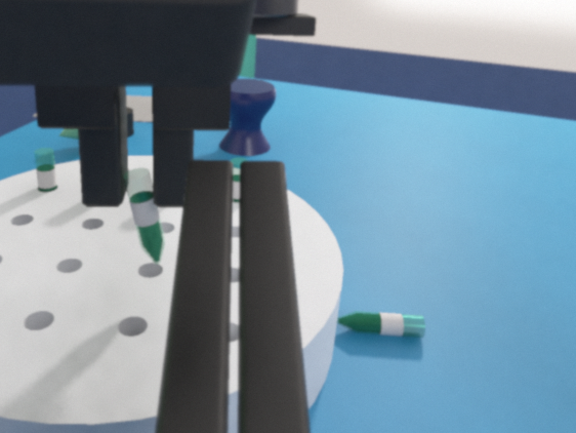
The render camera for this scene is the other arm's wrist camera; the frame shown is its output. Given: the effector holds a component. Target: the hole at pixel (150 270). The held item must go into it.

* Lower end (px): (157, 262)
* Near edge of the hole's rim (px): (150, 277)
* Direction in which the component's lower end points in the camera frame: [0.14, 0.91, 0.39]
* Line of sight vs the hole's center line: 55 degrees
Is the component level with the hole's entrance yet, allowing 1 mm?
No
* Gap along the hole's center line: 10.9 mm
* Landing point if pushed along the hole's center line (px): (157, 287)
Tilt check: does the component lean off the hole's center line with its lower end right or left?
Right
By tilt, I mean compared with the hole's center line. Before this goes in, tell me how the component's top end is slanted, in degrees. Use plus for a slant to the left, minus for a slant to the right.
+10°
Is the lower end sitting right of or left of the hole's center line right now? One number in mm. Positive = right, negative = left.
+2.7
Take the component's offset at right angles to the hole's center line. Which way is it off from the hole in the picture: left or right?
Right
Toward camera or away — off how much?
11.0 mm toward the camera.
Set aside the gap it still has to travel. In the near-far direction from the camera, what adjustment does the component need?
Move it farther from the camera.
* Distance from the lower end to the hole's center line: 11.3 mm
